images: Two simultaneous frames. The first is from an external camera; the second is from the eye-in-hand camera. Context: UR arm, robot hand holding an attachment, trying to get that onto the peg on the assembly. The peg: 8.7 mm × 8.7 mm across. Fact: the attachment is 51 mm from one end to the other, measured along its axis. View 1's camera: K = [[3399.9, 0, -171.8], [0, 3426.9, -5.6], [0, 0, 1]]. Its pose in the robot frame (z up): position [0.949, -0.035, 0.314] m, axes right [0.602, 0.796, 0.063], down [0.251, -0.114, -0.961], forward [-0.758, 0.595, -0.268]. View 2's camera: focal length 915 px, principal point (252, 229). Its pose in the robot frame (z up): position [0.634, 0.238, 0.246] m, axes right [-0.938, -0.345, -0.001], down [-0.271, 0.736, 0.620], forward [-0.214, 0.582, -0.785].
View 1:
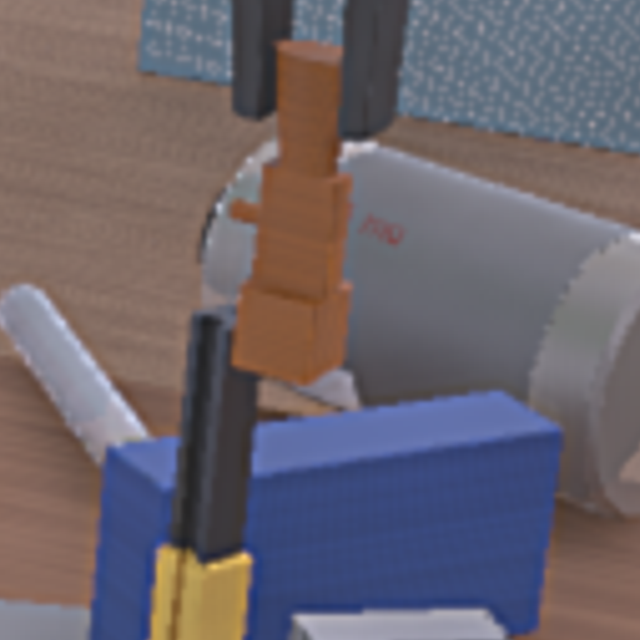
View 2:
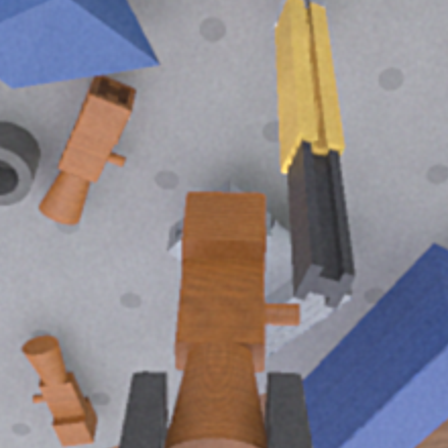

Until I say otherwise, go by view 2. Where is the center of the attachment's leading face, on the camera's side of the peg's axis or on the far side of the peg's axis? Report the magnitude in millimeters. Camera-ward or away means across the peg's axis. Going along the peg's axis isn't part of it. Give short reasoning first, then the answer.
View 2: leading end at (225, 222), peg at (324, 287)
View 1: leading end at (287, 364), peg at (228, 316)
Let g be the gap along the axis, d the offset away from view 2's camera, and s the offset to the right in view 2
s ≈ -17.2 mm
In view 2 it looks -12.5 mm out along the axis: 0.67 g + 0.74 d + 0.06 s = -12.5
In view 1 it looks -6.5 mm out along the axis: 0.94 g + 0.32 d + 0.13 s = -6.5
Solving: g = 1.1 mm, d = -16.5 mm
So: 16.5 mm to the camera's side

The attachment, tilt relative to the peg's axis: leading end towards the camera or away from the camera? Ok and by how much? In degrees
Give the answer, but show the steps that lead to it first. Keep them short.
If it were straight, the attachment would be seen about 38° from end-on
It's seen about 38° from end-on
Its tail end leans 38 - 38 = 0°
So: 0°

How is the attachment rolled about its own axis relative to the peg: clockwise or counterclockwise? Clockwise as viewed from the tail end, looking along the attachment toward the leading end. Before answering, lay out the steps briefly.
Across its leading end, its midline runs from (186, 221) to (264, 223)
Matched to the peg, that would run from (188, 211) to (261, 233)
So it's rolled about 18° counterclockwise
So: counterclockwise

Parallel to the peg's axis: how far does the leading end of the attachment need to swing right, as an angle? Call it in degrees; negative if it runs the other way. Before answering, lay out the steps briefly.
Leading end at (225, 222)
30 mm back along its center line: (220, 347)
If it were straight, that would be at (220, 348)
The difference has a component of 0.2 px left
At about 6.82 px/mm, that's 0.2 / 6.82 = 0.0 mm
Its tail end leans asin(0.0 / 30) = 0° that way
So: 0

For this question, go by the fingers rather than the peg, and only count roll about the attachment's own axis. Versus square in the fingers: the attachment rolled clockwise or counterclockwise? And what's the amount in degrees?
0°
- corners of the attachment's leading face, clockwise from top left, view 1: (229, 365), (268, 341), (345, 364), (306, 388)
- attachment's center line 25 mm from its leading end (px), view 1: (303, 212)
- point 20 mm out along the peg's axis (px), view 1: (240, 198)
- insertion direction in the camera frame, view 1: [-0.06, 0.96, 0.27]
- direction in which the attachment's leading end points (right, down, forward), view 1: [-0.06, 0.96, 0.27]
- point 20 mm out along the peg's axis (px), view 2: (331, 367)
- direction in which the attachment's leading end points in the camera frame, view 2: [0.00, -0.62, 0.79]
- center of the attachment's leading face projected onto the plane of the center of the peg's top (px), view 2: (225, 218)
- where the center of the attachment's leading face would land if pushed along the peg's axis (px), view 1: (286, 371)

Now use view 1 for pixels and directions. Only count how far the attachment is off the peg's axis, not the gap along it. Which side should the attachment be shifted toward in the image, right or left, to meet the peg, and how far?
Left, 10.0 mm

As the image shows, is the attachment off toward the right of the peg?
Yes

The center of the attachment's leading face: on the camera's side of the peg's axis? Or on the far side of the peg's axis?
camera's side

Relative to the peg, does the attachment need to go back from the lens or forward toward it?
Back from the lens, 21.8 mm.
